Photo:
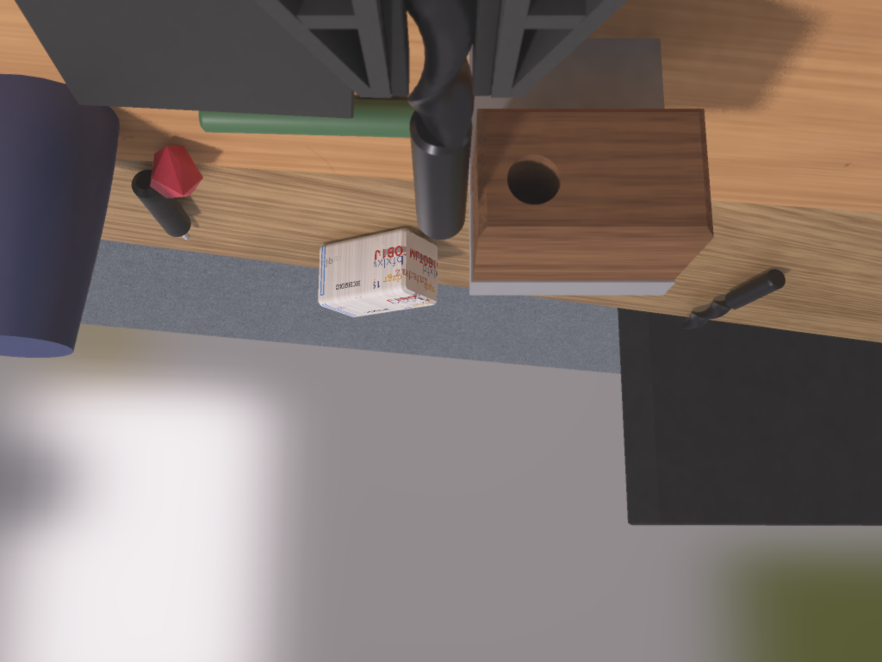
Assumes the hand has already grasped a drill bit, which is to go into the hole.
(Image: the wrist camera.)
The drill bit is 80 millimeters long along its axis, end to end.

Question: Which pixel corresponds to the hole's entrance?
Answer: [534, 179]

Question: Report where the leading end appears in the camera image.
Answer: [440, 218]

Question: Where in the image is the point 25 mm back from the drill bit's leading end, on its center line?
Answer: [440, 158]

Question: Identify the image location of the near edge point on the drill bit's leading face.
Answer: [438, 236]

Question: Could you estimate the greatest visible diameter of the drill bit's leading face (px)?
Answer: 39

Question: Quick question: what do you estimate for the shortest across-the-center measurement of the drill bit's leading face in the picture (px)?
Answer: 37

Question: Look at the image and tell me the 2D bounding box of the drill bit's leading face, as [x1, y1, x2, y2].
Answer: [421, 200, 460, 236]

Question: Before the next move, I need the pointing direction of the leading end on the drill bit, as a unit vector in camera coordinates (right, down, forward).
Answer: [0.00, 0.22, 0.97]

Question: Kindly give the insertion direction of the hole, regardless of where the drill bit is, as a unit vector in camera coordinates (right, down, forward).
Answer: [0.00, 0.22, 0.97]

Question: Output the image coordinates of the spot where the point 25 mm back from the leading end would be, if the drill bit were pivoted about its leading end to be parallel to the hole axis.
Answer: [440, 158]

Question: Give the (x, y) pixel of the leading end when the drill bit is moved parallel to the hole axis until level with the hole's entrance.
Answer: [440, 218]

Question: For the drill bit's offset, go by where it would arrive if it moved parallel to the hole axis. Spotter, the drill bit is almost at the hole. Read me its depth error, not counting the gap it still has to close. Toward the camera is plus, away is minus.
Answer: +9.6 mm
